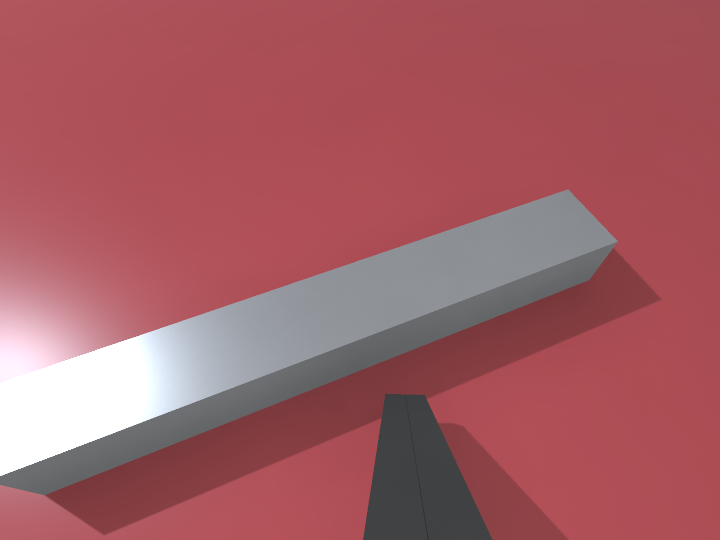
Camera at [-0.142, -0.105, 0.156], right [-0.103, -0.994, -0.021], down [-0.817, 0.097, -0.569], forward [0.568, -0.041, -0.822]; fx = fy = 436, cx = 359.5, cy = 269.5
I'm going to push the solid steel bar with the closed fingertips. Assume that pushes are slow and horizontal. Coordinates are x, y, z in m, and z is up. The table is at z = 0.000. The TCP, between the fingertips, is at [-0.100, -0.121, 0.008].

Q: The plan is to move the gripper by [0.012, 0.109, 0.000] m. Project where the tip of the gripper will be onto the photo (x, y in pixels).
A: [80, 413]

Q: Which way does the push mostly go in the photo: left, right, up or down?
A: left

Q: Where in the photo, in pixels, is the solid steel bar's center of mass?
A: [336, 324]

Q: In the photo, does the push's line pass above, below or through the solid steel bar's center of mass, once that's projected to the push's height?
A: Below it

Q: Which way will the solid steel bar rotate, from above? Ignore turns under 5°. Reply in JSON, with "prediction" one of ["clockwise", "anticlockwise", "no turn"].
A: {"prediction": "clockwise"}

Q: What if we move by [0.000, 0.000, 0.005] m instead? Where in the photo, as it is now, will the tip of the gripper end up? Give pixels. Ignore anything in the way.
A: [404, 409]

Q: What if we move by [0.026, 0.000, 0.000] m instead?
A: [392, 344]

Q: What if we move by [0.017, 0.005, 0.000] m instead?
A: [381, 367]

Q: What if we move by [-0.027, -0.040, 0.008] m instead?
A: [556, 484]
